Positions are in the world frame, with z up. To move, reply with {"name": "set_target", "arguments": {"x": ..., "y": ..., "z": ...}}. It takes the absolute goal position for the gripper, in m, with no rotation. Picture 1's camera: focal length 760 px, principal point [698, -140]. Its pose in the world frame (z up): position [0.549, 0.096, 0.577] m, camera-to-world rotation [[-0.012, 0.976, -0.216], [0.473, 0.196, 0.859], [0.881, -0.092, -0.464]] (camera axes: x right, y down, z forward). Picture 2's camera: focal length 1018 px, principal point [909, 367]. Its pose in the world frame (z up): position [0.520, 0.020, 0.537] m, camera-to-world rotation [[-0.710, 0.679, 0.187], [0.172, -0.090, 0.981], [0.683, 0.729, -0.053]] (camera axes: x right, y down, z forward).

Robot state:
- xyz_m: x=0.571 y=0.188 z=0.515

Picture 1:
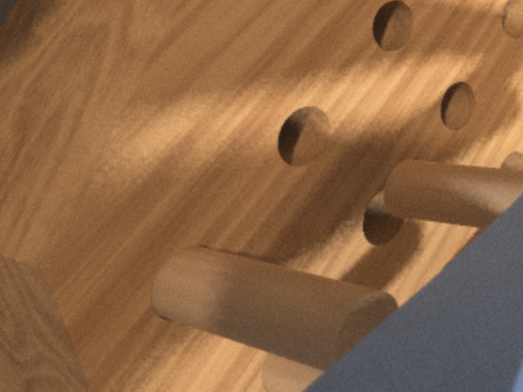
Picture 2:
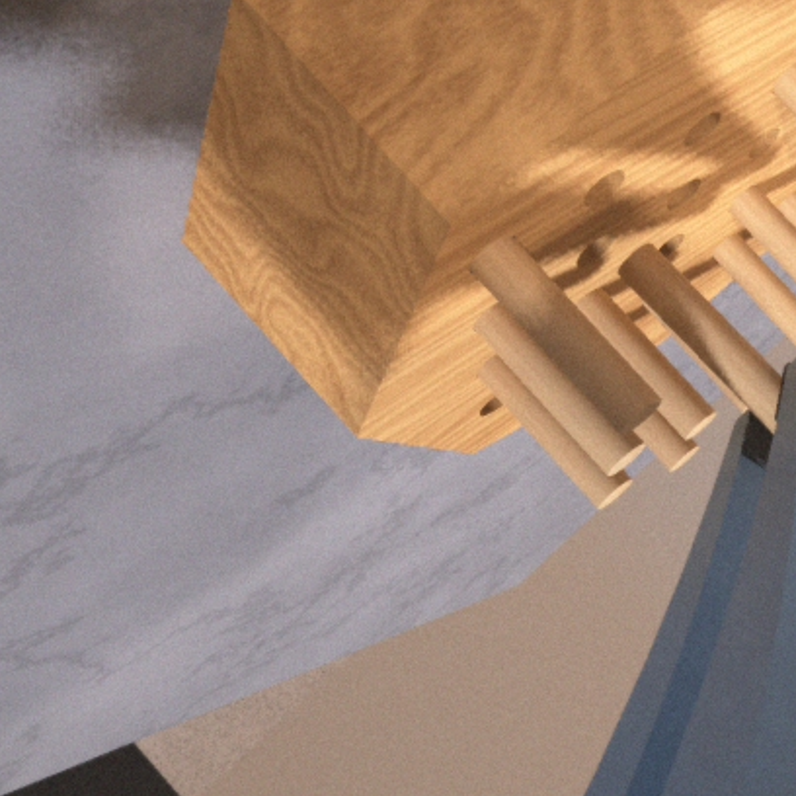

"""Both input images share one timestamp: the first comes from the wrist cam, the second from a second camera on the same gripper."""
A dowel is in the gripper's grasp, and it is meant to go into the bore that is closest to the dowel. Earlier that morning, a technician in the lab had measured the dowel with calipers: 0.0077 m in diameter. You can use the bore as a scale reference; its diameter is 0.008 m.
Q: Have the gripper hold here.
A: {"name": "set_target", "arguments": {"x": 0.571, "y": 0.188, "z": 0.515}}
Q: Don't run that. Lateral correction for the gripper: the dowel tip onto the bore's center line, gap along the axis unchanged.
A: {"name": "set_target", "arguments": {"x": 0.576, "y": 0.191, "z": 0.515}}
